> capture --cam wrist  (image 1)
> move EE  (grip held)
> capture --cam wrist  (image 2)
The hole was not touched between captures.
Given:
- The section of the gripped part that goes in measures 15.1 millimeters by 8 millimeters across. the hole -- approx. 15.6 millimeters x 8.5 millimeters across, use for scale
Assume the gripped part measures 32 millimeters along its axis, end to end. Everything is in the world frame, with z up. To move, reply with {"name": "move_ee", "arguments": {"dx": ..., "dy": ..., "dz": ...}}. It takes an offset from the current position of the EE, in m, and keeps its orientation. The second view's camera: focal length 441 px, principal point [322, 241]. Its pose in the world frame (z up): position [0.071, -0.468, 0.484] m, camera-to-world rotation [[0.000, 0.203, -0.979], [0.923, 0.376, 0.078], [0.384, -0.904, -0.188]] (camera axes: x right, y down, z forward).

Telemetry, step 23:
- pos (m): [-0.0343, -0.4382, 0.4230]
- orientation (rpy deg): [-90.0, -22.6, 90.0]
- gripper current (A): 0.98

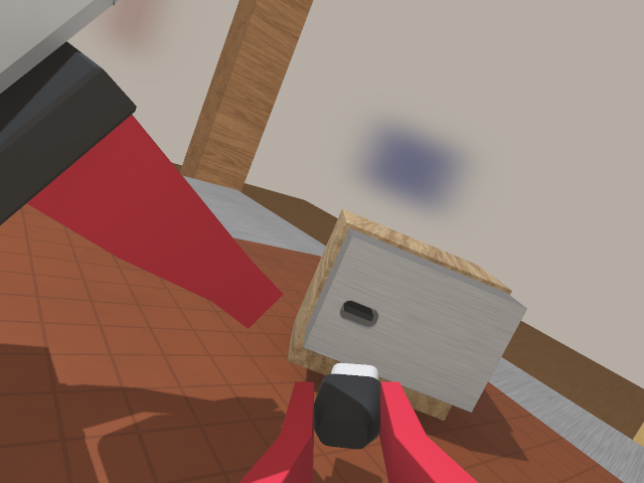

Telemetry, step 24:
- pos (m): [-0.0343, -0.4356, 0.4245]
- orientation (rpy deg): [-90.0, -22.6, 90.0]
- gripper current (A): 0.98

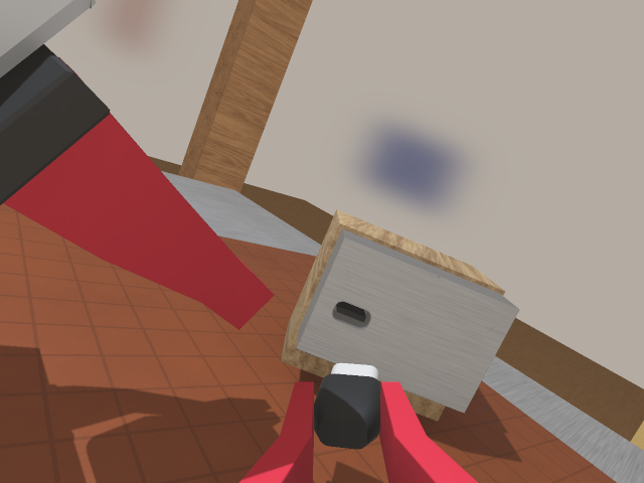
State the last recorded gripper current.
0.98 A
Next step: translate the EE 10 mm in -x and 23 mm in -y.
{"name": "move_ee", "arguments": {"dx": -0.0100, "dy": -0.0230, "dz": 0.0000}}
